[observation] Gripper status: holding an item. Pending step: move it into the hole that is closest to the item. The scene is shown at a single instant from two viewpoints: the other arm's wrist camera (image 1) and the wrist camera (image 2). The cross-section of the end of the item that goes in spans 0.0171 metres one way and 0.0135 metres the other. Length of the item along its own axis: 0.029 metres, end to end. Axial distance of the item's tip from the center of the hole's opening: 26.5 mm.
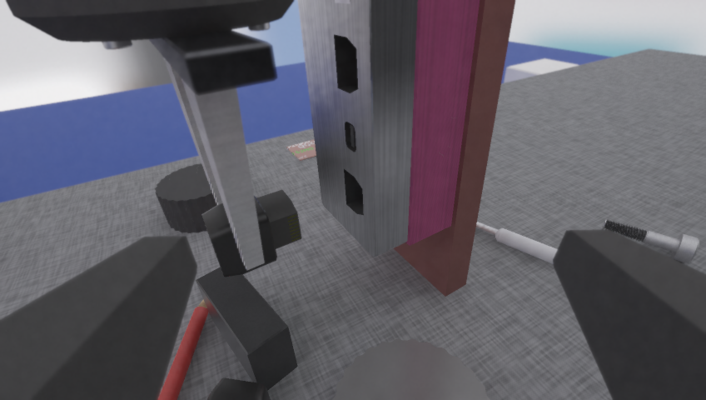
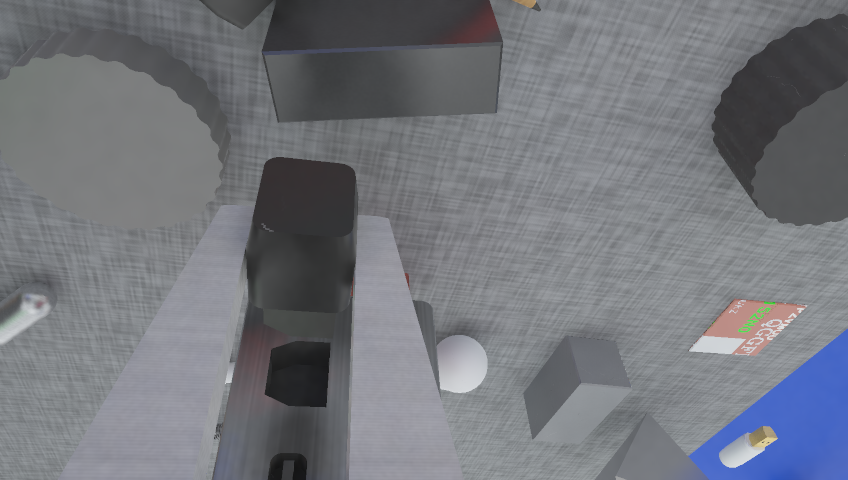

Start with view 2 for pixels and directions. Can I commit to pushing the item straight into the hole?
Yes. It's lined up and straight, so slide it straight in.
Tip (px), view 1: (292, 216)
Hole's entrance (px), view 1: (353, 194)
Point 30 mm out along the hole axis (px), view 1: (284, 220)
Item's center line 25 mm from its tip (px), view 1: (225, 241)
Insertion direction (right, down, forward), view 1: [0.86, -0.31, 0.41]
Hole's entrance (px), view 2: (298, 372)
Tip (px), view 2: (301, 302)
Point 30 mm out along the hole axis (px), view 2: (301, 290)
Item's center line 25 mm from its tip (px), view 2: (306, 212)
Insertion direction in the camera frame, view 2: [-0.17, 0.70, 0.69]
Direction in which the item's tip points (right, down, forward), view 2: [-0.18, 0.70, 0.69]
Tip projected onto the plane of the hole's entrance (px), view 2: (298, 373)
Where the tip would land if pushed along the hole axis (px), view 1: (353, 193)
